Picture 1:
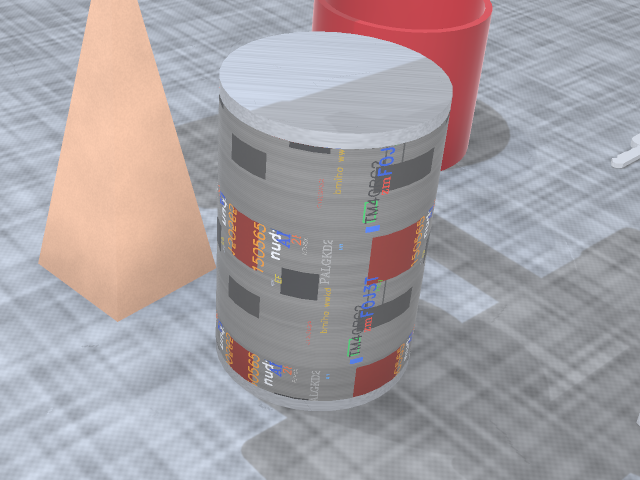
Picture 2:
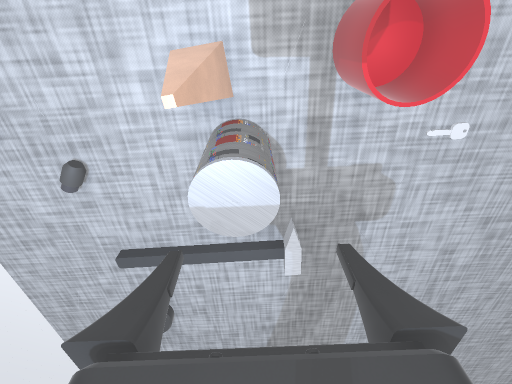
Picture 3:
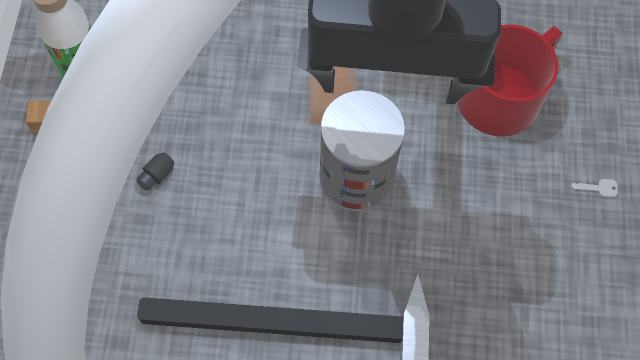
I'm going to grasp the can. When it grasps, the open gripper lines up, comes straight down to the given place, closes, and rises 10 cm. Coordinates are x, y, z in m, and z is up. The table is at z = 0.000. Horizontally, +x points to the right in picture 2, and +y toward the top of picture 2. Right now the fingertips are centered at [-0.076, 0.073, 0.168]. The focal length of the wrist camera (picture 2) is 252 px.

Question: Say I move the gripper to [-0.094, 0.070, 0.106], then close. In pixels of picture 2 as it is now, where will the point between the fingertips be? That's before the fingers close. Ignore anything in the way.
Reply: [235, 199]

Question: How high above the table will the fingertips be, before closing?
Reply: 0.106 m

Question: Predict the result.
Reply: It's held firmly, and lifts cleanly.

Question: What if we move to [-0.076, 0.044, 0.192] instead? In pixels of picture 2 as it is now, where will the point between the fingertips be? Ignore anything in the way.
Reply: [260, 316]

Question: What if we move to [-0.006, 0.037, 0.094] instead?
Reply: [331, 220]

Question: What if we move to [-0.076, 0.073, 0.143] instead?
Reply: [258, 225]

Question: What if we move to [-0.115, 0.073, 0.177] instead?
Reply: [191, 263]
